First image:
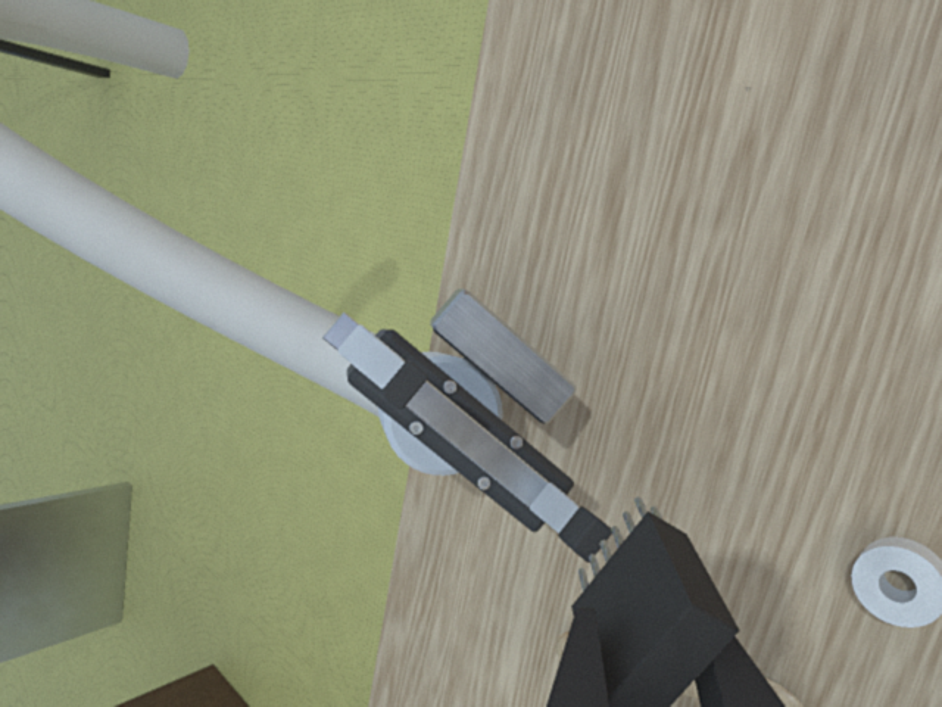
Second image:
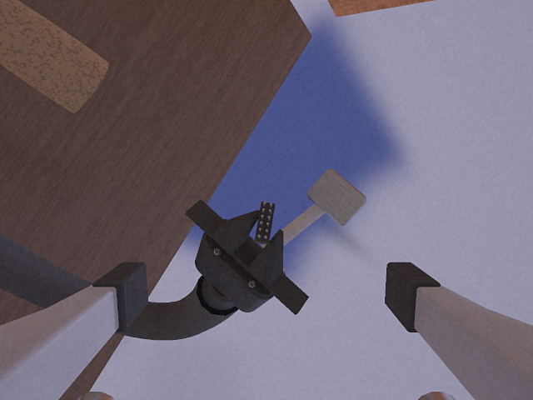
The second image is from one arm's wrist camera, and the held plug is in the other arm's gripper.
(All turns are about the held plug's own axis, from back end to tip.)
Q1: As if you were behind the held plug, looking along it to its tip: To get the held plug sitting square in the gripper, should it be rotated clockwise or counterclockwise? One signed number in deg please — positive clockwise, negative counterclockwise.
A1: -31.9
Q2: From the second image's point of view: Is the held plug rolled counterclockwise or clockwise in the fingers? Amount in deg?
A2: Counterclockwise, 31.9°
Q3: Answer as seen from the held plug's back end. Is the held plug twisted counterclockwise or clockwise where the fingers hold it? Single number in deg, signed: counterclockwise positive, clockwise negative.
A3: -31.9
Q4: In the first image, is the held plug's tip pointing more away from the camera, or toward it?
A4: Away
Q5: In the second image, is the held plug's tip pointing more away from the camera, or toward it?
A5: Toward
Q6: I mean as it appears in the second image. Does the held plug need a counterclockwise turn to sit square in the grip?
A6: No
